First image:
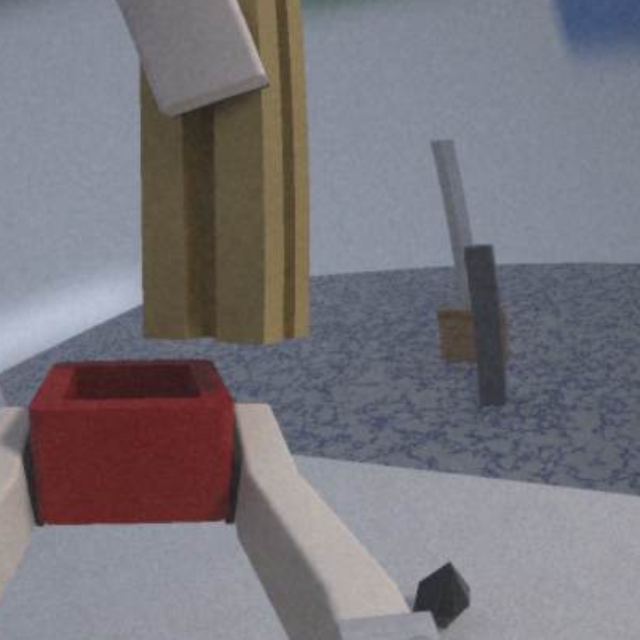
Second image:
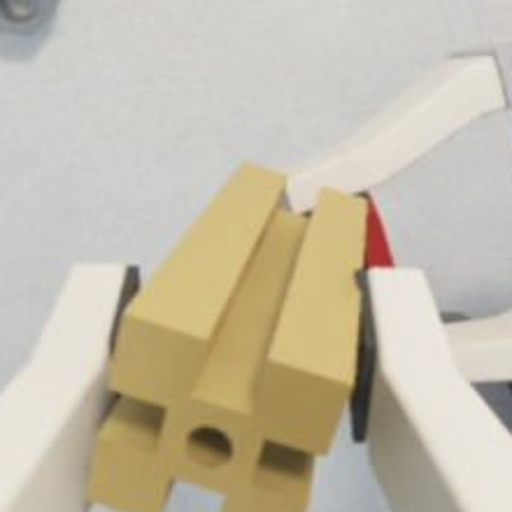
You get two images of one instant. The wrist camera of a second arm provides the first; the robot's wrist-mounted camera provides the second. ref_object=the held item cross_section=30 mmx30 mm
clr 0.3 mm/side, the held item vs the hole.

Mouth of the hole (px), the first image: [131, 380]
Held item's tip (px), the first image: [230, 336]
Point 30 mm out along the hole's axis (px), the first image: [129, 255]
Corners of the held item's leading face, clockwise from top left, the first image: [143, 338], [204, 329], [308, 335], [264, 345]
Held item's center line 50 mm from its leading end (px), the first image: [228, 132]
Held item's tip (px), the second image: [286, 238]
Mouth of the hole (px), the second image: [319, 312]
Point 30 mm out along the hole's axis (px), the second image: [322, 358]
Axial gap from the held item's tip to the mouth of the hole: 10.5 mm
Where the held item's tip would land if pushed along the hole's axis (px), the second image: [287, 228]
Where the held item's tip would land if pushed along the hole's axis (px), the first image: [229, 377]
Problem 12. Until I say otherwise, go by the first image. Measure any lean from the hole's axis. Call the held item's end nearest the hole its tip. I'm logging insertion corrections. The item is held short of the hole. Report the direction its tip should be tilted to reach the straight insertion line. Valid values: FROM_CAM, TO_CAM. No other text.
FROM_CAM
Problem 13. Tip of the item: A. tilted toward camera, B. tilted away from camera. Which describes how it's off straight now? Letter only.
A
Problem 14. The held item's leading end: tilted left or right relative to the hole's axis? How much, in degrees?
0°
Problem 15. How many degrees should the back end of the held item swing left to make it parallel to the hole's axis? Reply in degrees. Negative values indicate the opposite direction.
0
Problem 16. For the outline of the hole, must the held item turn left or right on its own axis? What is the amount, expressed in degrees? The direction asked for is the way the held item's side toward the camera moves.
Right, 35°
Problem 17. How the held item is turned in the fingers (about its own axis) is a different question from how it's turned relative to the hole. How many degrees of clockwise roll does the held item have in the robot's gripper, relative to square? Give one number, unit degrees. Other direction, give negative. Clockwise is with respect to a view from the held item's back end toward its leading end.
15
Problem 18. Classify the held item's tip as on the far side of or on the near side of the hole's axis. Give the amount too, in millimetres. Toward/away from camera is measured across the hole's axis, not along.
Far side, 2.7 mm
